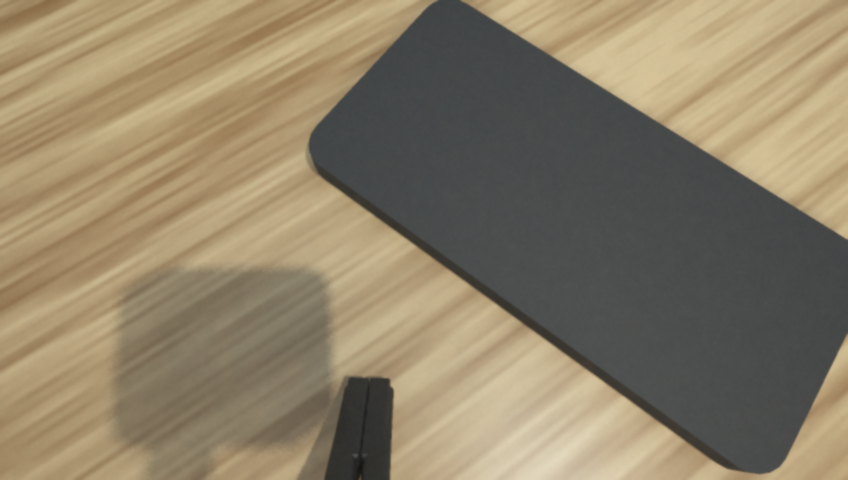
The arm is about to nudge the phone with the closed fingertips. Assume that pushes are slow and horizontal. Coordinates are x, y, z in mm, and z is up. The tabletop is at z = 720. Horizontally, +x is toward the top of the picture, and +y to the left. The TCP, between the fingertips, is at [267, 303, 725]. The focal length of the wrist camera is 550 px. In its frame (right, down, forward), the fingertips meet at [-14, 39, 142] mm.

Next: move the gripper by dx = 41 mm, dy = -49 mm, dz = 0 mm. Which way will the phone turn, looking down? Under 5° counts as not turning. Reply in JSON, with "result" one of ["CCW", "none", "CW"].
{"result": "none"}

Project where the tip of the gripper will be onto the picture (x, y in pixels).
[548, 241]

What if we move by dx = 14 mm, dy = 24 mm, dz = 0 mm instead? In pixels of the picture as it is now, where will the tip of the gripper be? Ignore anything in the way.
[279, 333]
